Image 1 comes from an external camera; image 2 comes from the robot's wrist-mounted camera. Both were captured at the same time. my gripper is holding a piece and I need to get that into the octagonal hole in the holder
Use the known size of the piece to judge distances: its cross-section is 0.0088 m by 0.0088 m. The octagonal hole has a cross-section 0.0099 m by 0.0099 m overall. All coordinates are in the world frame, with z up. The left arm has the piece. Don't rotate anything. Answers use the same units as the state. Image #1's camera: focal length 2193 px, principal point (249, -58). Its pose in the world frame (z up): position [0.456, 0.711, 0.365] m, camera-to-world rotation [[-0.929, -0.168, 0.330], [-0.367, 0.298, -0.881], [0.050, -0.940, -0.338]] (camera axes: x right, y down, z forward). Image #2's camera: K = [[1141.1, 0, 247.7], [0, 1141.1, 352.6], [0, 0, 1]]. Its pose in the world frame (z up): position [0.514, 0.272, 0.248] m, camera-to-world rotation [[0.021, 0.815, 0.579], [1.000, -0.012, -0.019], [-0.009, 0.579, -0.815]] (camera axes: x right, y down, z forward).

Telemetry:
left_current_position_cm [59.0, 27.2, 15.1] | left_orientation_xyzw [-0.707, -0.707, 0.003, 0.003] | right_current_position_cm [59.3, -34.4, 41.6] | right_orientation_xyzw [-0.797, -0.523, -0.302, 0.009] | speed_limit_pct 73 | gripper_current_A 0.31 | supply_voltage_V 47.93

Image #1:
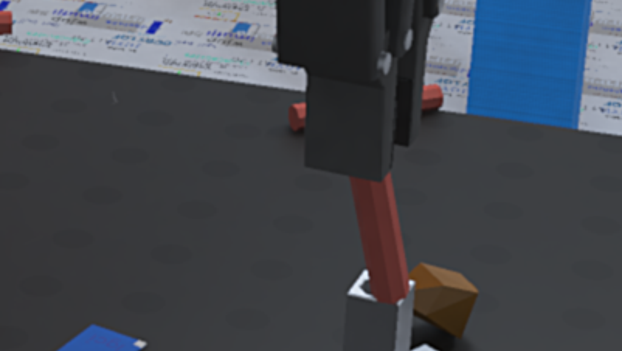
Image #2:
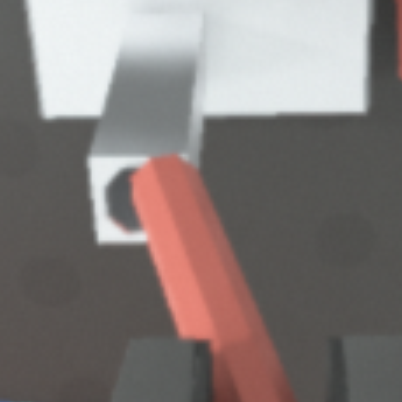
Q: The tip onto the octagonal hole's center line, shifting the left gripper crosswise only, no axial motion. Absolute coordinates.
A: [59.3, 26.8, 15.1]
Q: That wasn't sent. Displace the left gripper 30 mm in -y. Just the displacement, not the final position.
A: [0.0, -3.0, 0.0]
